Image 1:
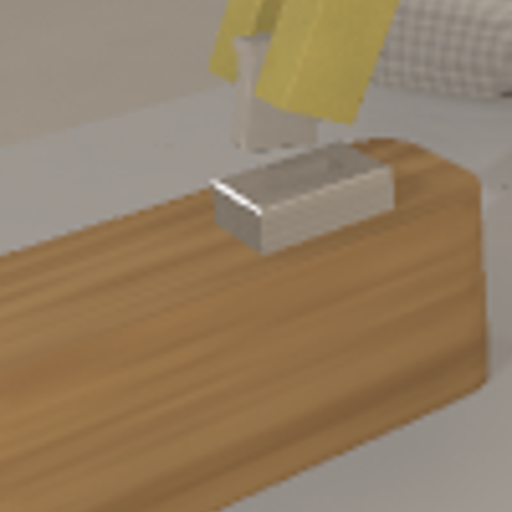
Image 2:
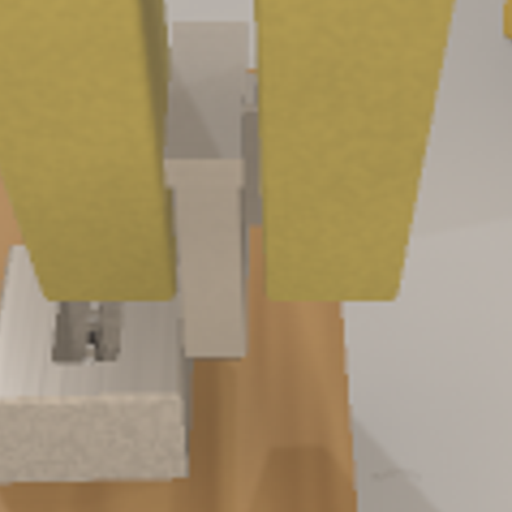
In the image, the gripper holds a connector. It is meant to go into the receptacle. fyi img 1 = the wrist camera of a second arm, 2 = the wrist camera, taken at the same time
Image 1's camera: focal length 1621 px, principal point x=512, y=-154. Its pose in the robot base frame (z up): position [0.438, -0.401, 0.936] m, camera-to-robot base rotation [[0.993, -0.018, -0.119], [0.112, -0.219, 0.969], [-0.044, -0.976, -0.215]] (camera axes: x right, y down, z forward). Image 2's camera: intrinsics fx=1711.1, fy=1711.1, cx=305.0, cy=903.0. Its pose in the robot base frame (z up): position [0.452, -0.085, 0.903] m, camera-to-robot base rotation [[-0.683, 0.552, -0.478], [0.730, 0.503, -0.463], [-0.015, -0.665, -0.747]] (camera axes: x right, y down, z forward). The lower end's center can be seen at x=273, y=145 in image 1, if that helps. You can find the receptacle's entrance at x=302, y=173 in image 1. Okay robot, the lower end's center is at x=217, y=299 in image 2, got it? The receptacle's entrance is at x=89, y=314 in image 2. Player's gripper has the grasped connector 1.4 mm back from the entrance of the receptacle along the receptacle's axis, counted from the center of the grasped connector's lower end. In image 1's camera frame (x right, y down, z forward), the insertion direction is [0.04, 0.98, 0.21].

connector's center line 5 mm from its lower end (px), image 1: x=276, y=113
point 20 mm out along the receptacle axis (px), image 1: x=292, y=47
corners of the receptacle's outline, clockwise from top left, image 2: x=63, y=270, x=126, y=269, x=118, y=361, x=50, y=363
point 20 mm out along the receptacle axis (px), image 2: x=57, y=37
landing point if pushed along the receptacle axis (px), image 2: x=218, y=316
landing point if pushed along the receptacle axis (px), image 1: x=274, y=153

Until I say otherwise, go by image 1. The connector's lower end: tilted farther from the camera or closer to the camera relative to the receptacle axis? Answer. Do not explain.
closer

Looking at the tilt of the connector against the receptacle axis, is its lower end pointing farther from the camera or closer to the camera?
closer

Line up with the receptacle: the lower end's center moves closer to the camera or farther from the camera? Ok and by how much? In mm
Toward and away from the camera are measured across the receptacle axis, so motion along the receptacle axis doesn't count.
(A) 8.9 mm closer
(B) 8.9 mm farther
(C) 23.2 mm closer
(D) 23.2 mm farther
A

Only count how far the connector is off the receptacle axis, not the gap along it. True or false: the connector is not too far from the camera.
False

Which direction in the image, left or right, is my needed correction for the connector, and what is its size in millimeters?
Right, 4.0 mm

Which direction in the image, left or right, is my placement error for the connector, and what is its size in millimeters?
Left, 4.0 mm

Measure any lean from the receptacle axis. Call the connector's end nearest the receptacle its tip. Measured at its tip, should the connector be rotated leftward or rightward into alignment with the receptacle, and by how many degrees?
Rightward, 9.6°

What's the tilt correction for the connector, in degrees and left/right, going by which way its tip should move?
9.6° right

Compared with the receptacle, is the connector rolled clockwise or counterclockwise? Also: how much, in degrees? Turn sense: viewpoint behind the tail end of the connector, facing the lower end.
clockwise, 1.5 deg

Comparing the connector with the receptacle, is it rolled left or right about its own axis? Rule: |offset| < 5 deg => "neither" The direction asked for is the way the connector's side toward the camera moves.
neither
